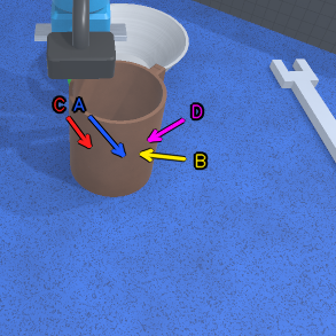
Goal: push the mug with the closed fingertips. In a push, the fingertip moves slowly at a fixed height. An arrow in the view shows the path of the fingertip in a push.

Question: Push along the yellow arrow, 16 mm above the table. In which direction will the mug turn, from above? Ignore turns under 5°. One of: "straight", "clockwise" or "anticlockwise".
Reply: straight
